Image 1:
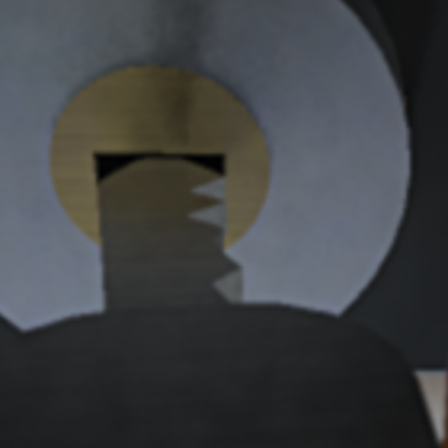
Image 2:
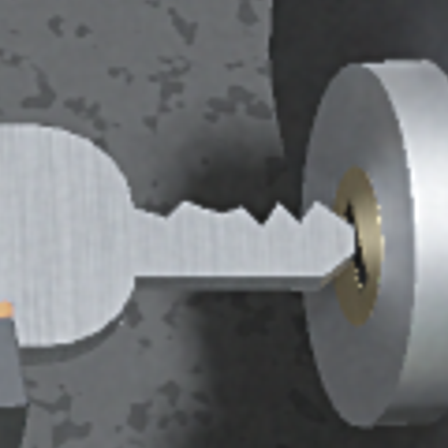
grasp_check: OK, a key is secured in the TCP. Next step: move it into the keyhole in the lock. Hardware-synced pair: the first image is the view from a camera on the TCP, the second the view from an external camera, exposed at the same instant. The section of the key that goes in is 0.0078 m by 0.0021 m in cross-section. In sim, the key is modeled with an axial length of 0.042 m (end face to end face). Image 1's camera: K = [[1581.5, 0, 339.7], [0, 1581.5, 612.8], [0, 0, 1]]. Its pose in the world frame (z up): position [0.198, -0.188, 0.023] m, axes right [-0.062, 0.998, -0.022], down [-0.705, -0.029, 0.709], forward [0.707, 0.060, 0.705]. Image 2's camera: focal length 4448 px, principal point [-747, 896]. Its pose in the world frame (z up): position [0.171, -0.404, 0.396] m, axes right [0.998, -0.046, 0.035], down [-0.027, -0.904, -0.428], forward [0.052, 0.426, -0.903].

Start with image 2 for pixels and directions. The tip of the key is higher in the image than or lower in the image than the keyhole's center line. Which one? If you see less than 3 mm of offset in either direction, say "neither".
neither
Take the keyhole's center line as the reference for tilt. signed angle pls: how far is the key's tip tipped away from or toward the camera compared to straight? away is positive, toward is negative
-7°
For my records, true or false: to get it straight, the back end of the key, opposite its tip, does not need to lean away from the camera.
True
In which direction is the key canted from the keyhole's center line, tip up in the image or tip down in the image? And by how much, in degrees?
down, 3°
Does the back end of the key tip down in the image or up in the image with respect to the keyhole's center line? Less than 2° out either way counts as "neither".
up
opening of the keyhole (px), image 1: [160, 170]
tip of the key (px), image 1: [159, 174]
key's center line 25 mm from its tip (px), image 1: [187, 391]
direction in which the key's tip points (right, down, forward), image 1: [-0.14, -0.65, 0.75]
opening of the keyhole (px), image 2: [356, 246]
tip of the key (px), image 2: [352, 246]
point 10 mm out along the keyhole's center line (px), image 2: [243, 252]
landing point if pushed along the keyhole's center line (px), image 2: [356, 245]
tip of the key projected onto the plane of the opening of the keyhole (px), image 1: [160, 171]
